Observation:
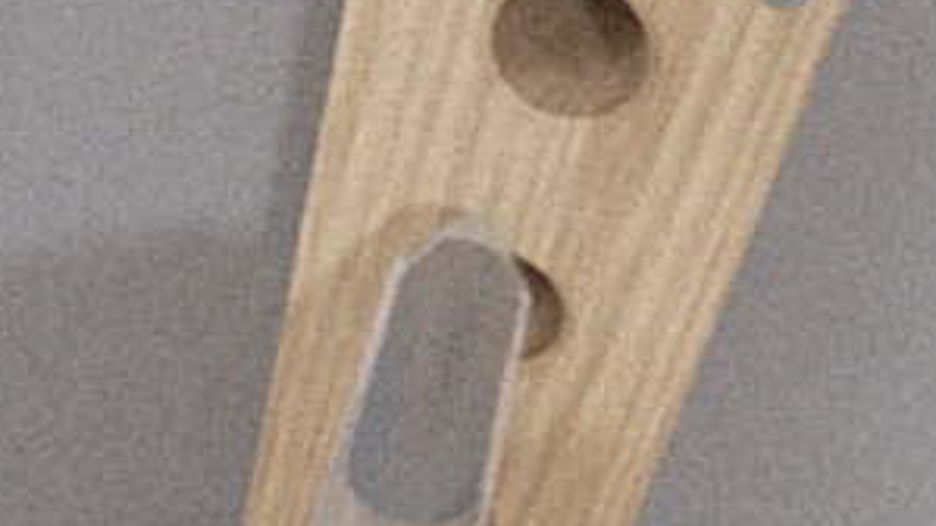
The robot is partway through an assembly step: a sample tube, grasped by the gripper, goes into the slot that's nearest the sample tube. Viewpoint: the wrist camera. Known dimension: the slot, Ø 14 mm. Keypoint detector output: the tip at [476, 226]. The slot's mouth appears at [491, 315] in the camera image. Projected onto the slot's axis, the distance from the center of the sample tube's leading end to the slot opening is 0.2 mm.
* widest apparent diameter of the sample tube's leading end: 34 px
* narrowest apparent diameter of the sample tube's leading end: 27 px
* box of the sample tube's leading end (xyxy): [460, 212, 493, 240]
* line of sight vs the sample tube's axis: 34.6°
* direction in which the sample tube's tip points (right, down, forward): [-0.01, -0.66, 0.75]
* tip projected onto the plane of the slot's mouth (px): [477, 225]
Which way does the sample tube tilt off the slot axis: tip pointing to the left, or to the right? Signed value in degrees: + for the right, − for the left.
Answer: -1.0
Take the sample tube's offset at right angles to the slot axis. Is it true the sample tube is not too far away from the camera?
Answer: Yes
